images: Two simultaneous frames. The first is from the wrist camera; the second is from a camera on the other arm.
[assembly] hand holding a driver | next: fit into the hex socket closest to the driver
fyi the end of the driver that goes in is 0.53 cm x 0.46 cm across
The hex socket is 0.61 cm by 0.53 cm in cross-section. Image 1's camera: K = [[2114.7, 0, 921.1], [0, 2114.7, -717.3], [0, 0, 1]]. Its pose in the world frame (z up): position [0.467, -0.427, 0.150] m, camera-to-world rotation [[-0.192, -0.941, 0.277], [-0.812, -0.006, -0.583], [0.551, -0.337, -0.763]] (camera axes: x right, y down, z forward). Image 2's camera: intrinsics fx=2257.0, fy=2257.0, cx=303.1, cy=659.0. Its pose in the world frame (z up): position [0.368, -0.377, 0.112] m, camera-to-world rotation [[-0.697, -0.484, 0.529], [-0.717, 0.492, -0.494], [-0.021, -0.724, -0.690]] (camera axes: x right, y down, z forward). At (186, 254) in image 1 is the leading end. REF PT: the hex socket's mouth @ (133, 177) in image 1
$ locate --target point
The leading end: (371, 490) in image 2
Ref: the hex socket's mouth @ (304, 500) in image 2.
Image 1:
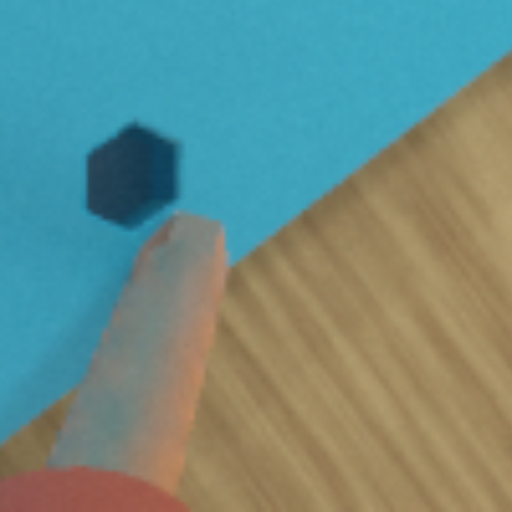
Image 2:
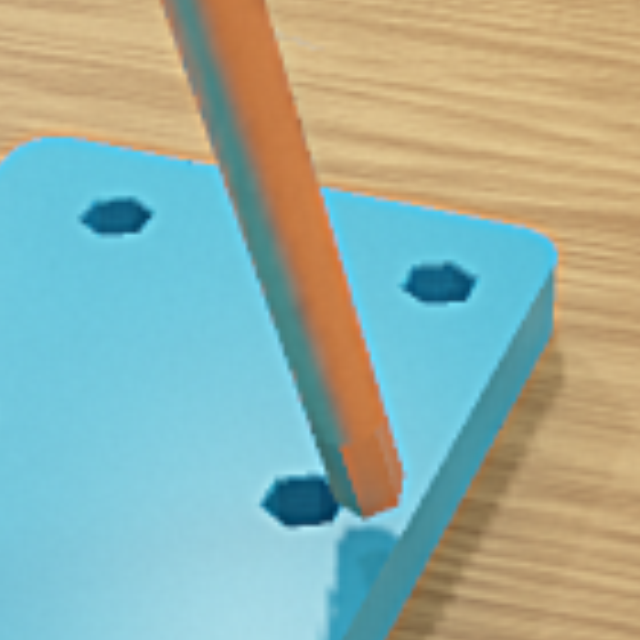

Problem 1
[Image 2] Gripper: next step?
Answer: Tilt the driver's back end 10.0° right and 18.4° farther from the camera, pivoting on its leading end. Twist it 9.8° clockwise, as seen from its back end. Shift the driver 5 mm left and 2 mm farther from the camera. Then guide it straight in.
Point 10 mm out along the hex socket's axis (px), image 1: (180, 174)
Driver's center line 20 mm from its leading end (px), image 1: (158, 338)
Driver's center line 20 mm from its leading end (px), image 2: (317, 325)
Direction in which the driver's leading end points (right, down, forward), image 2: [0.19, 0.46, 0.87]
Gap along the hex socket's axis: 3 mm
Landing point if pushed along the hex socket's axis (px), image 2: (371, 517)
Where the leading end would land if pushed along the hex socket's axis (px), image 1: (174, 254)
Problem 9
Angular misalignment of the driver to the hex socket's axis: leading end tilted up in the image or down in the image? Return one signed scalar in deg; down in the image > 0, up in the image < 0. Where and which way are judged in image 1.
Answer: -10.2
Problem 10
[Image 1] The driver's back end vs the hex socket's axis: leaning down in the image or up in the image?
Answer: Down
